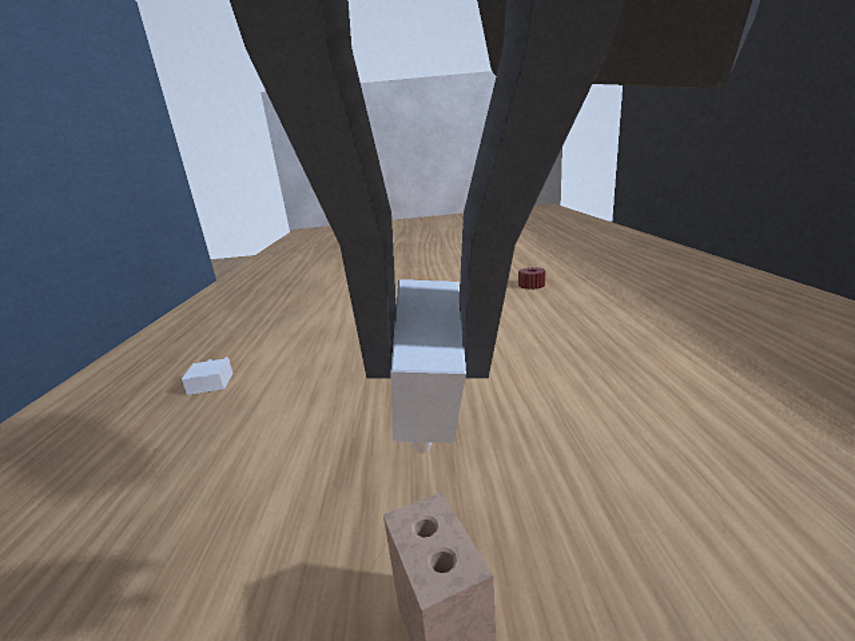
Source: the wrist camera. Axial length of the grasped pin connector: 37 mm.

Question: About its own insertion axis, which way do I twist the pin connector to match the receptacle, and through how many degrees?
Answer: Counterclockwise, through 23.2 degrees.

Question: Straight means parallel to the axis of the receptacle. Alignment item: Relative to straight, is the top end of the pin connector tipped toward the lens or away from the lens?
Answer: The top end is tipped 23.5° toward the lens.

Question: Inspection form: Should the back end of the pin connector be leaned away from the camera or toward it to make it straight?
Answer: The back end should be leaned 23.5° away from the camera.

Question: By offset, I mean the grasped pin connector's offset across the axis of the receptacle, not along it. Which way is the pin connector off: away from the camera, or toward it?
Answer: away

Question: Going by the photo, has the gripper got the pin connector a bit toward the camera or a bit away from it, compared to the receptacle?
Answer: A bit away from the camera, 4.9 mm.

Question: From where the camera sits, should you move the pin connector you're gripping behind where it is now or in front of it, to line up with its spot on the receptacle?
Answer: In front

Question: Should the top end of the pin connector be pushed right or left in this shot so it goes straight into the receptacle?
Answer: Left.

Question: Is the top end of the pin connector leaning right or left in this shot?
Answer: Right.
